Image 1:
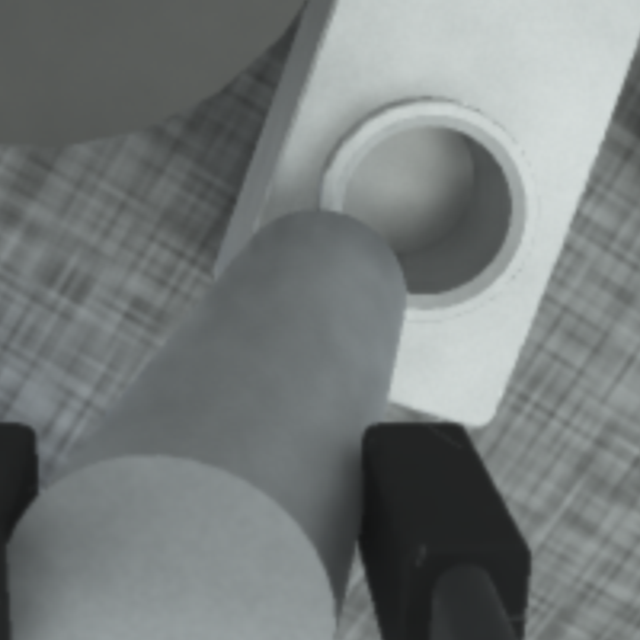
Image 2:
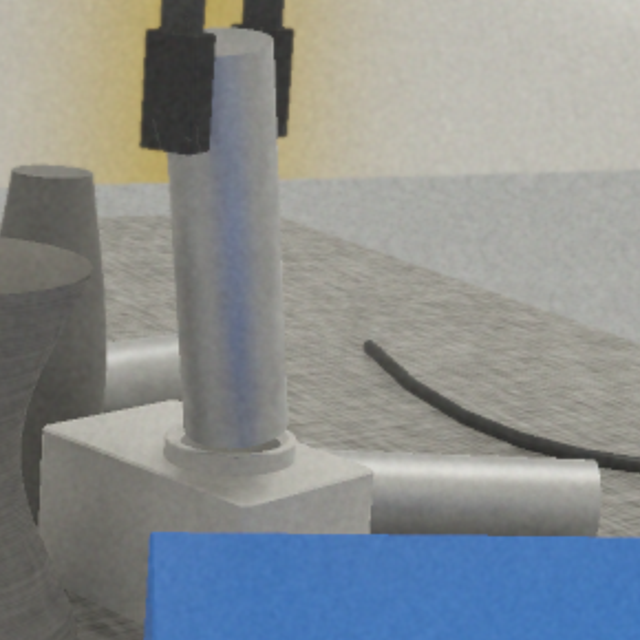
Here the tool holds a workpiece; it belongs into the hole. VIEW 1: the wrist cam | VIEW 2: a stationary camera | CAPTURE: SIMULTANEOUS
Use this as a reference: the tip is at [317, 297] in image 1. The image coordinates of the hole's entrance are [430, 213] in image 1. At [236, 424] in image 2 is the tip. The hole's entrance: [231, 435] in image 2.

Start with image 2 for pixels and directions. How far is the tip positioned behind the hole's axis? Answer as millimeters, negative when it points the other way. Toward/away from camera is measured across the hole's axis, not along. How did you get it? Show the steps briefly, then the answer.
Image 2: tip at [236, 424], hole at [231, 435]
Image 1: tip at [317, 297], hole at [430, 213]
Let g be the gap along the axis, d the offset away from image 2's camera, and s the offset to the right in image 2
s ≈ 1.2 mm
In image 2 it looks 3.0 mm out along the axis: 0.96 g + 0.29 d = 3.0
In image 1 it looks -21.2 mm across the axis (right is positive): 0.97 d - 0.25 s = -21.2
Solving: g = 9.6 mm, d = -21.5 mm
Answer: -21.5
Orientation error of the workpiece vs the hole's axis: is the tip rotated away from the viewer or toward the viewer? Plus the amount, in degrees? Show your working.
If it were straight, the workpiece would be seen about 73° from end-on
It's seen about 64° from end-on
Its tail end leans 73 - 64 = 9° toward the viewer, so its tip points away from the viewer
Answer: Away, 9°
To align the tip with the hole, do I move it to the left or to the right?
Left
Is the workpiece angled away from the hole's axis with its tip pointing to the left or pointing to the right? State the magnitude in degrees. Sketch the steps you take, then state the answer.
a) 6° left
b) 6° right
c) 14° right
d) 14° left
Tip at [236, 424]
50 mm back along its center line: [227, 248]
If it were straight, that would be at [247, 239]
The difference has a component of 19.8 px to the left
At about 3.95 px/mm, that's 19.8 / 3.95 = 5.0 mm
Its tail end leans asin(5.0 / 50) = 6° that way, so its tip points to the right
Answer: b
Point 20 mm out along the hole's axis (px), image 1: [453, 240]
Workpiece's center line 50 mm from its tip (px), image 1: [267, 401]
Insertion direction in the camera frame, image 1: [0.00, -0.16, 0.99]
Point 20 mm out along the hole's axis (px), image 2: [235, 366]
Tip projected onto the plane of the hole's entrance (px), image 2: [233, 460]
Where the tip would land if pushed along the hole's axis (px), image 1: [312, 281]
